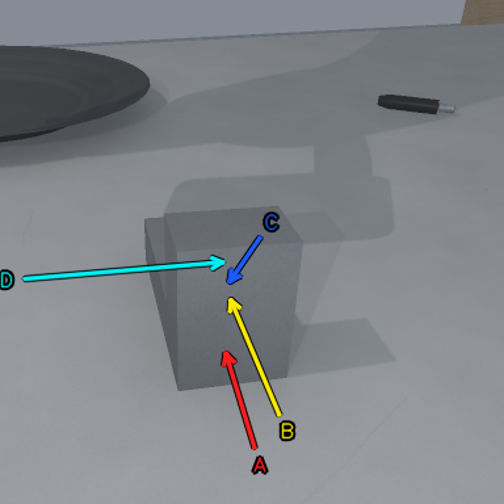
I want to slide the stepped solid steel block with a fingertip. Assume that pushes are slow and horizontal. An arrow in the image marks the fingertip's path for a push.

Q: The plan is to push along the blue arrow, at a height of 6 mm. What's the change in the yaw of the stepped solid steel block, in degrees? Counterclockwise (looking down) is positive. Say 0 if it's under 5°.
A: 25
